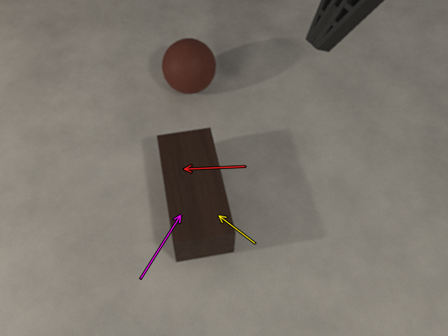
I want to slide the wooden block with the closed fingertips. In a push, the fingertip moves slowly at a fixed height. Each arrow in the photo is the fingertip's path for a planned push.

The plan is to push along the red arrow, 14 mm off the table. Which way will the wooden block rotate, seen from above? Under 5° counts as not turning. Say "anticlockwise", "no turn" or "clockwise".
anticlockwise
